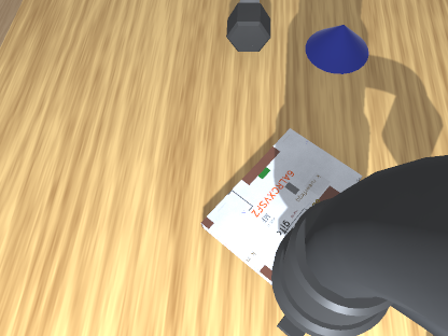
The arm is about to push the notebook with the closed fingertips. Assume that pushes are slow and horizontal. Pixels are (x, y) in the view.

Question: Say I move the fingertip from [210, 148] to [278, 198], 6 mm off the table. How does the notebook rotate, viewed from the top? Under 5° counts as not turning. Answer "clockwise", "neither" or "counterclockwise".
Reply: neither
